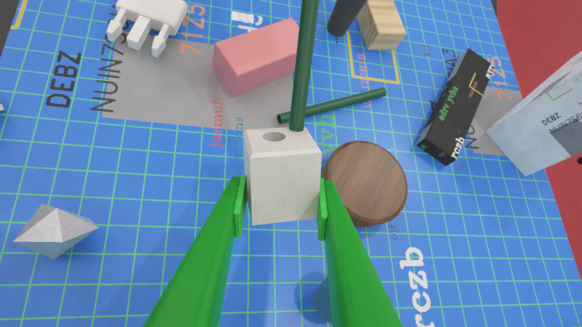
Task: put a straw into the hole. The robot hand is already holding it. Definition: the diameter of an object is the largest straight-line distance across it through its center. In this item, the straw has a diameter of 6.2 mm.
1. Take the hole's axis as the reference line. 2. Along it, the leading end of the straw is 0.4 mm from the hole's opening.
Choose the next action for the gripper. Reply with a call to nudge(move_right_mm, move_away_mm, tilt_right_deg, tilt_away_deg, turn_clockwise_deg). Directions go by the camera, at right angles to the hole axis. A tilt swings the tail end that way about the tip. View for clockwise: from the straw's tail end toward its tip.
nudge(-8.8, -7.1, -5, -3, 0)
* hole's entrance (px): (274, 136)
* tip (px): (296, 129)
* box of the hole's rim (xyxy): [262, 131, 285, 141]
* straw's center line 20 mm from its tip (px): (301, 80)
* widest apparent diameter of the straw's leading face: 15 px
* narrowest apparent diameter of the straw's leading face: 5 px
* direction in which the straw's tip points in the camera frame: [-0.10, 0.90, 0.42]
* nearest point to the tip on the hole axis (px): (274, 135)
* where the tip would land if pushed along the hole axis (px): (296, 130)
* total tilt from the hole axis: 5.5°
